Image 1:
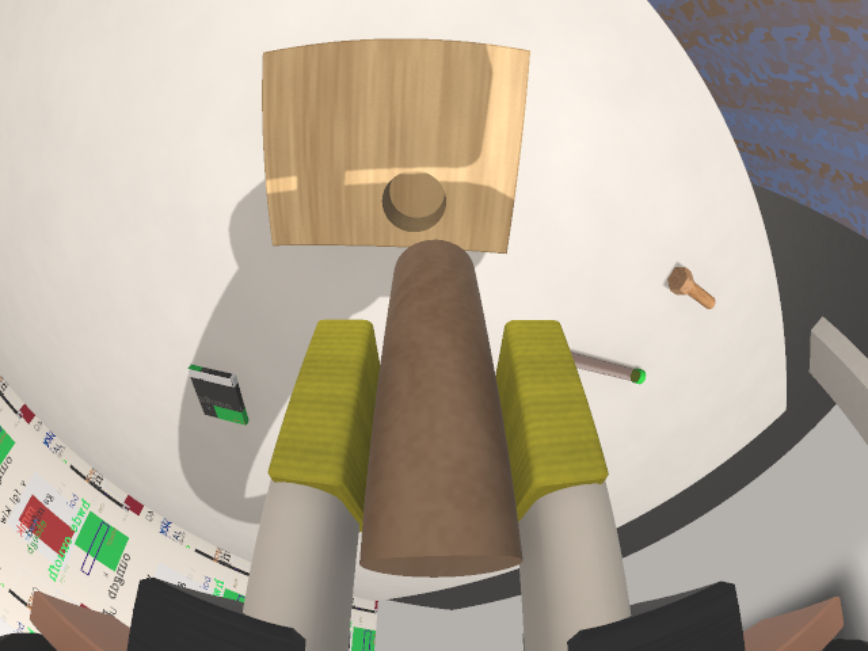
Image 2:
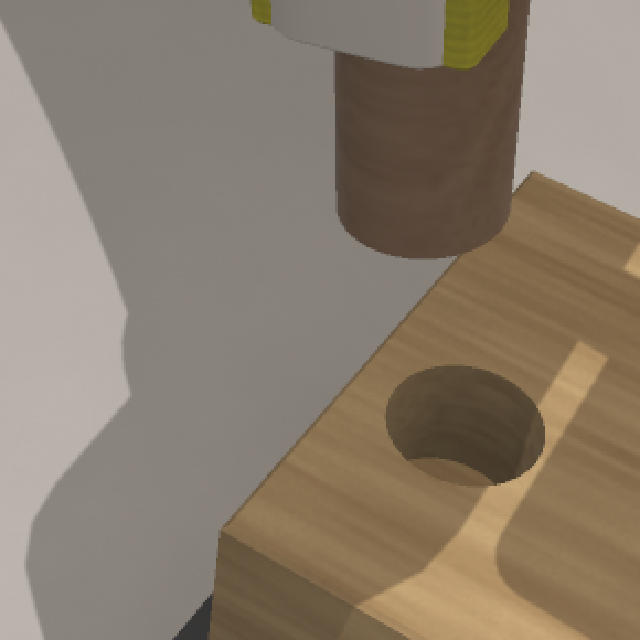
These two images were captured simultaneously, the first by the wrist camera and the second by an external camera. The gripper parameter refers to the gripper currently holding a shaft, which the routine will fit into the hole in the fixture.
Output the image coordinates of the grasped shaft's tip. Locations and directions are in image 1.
[434, 275]
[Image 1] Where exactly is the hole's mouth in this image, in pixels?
[414, 201]
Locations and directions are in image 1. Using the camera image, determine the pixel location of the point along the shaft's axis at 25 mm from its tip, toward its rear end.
[436, 354]
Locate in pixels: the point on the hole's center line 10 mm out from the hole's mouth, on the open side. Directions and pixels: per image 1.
[412, 209]
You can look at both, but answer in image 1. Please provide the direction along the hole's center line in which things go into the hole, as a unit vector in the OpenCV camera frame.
[0.00, -0.54, 0.84]
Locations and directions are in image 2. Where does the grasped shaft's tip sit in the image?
[423, 203]
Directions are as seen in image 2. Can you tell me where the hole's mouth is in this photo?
[465, 424]
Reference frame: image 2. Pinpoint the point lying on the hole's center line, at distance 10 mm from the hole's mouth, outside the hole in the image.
[480, 370]
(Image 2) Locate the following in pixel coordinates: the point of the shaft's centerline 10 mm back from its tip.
[426, 125]
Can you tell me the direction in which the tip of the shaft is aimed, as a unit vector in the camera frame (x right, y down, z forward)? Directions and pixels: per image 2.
[0.07, 0.65, 0.76]
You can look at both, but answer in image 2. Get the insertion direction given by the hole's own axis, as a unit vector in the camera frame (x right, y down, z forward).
[-0.06, 0.61, 0.79]
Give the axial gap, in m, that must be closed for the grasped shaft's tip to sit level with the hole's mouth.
0.036 m
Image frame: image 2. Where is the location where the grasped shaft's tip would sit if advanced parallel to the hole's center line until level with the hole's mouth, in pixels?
[374, 424]
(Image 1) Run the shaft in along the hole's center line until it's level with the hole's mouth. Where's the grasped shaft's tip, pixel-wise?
[434, 230]
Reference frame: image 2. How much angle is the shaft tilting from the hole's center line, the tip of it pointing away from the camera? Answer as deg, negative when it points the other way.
-1
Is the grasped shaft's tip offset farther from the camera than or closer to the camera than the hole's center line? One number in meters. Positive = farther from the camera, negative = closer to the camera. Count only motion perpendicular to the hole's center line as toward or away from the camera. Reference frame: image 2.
-0.004
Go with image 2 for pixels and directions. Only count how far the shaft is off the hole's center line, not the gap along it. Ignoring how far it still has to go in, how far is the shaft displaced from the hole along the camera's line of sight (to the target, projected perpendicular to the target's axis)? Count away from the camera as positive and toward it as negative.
-4 mm
